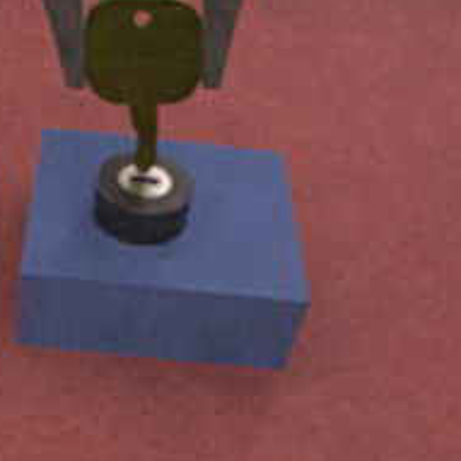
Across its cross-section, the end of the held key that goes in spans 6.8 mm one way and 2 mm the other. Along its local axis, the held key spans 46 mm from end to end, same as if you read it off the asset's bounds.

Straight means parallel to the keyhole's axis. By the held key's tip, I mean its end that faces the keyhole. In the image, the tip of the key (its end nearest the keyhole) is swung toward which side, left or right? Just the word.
right

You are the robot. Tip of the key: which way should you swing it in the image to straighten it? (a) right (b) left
b

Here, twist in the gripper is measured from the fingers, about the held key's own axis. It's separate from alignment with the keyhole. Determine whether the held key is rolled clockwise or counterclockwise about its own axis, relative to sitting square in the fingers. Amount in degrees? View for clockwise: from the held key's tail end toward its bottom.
Can't tell exactly from this view: somewhere between 23° clockwise and 11° counterclockwise. I'd look again from closer, or from another side.

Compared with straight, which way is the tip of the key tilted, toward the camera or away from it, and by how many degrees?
Toward the camera, 7°

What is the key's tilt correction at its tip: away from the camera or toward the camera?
The tip needs 7° away from the camera.

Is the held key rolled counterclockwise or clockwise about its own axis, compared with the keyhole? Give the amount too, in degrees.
Hard to tell from this view: probably between 28° clockwise and 6° counterclockwise. A closer look or another angle would help.

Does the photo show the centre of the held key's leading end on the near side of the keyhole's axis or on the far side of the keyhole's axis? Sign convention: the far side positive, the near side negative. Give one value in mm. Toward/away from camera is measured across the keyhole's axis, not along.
3
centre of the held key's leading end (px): (143, 170)
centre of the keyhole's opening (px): (145, 180)
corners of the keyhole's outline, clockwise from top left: (130, 175), (159, 178), (160, 185), (130, 182)

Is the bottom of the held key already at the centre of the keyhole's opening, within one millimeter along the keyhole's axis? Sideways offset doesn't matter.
yes
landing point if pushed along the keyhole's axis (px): (143, 172)
